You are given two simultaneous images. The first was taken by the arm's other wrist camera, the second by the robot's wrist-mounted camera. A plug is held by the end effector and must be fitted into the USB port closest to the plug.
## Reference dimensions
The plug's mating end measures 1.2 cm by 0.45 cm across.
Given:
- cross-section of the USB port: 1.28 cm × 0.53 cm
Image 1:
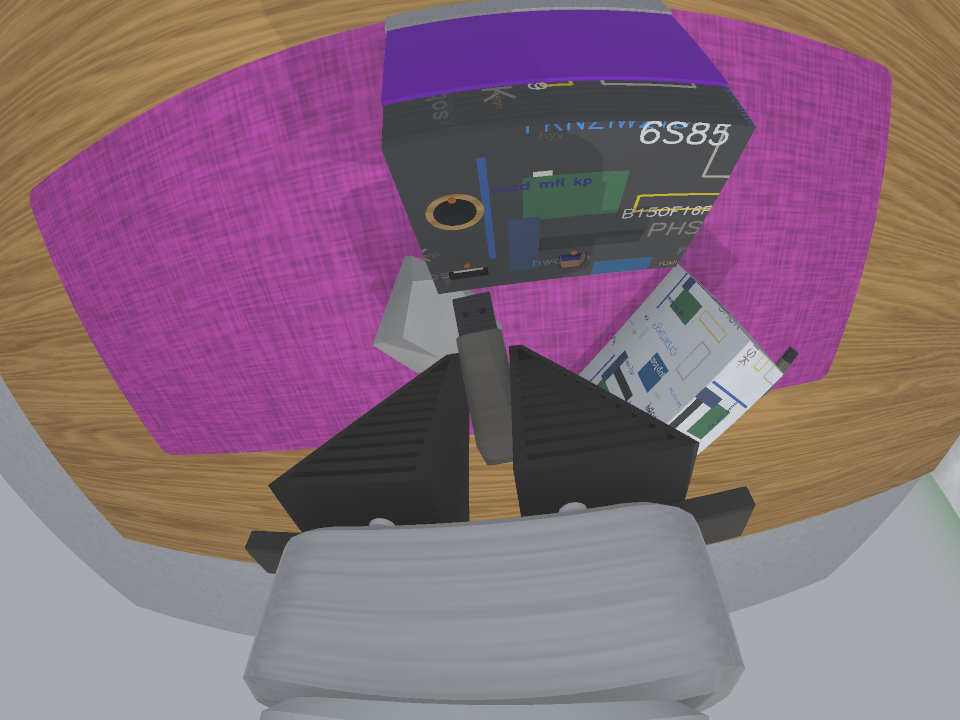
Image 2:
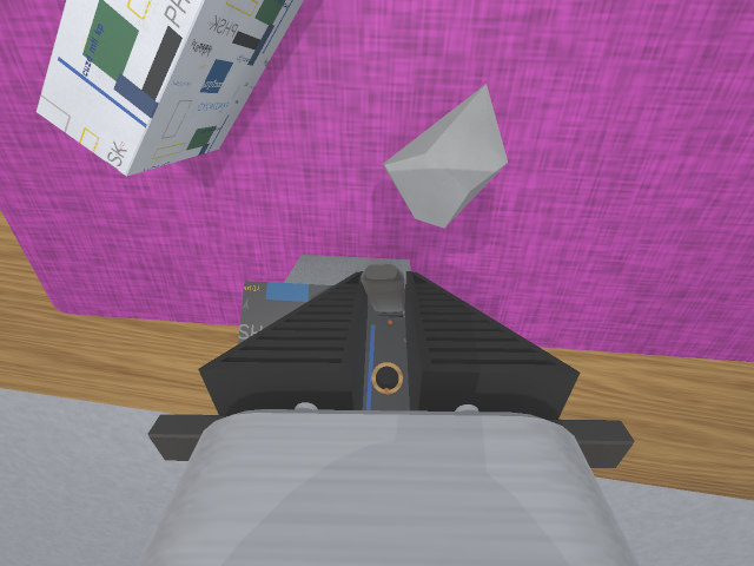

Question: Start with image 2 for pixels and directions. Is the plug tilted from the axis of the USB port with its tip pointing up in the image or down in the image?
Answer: down
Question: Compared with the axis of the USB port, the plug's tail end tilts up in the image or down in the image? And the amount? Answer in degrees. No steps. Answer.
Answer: up, 12.3 degrees
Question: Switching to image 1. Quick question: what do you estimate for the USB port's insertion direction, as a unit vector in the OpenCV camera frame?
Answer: [-0.11, -0.95, 0.30]
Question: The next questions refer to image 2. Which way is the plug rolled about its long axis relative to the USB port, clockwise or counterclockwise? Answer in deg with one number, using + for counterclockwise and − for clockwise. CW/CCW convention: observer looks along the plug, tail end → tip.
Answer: 3.0
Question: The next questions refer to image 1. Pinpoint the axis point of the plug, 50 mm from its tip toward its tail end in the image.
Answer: x=502, y=454
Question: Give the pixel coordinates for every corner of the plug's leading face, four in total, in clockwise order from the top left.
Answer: x=451, y=299, x=489, y=291, x=490, y=294, x=454, y=302
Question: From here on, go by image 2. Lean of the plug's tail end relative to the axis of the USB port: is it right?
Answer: no
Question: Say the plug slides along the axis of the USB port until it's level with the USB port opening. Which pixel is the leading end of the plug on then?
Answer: x=390, y=311
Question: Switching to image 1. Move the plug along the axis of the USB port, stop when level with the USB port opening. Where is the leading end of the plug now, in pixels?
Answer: x=468, y=273
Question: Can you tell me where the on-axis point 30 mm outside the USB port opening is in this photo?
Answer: x=478, y=361
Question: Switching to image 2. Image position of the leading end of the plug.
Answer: x=390, y=310
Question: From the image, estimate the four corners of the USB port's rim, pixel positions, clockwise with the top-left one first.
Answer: x=378, y=305, x=403, y=306, x=403, y=317, x=377, y=315
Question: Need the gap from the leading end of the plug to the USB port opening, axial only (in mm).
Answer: 8.5 mm
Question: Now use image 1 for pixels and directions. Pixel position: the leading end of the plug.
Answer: x=471, y=296
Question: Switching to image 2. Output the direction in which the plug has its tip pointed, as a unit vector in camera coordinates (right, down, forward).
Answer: [0.10, 0.32, 0.94]
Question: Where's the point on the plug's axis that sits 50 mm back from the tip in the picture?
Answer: x=381, y=274
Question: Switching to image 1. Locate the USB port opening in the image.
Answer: x=468, y=273
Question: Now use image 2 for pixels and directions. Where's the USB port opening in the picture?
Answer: x=390, y=311
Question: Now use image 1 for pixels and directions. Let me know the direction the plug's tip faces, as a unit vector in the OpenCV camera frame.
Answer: [-0.19, -0.98, 0.10]
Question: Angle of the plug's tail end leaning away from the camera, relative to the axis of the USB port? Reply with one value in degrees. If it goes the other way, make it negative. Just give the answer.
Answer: 11.9
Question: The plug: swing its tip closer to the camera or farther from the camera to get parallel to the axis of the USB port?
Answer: farther
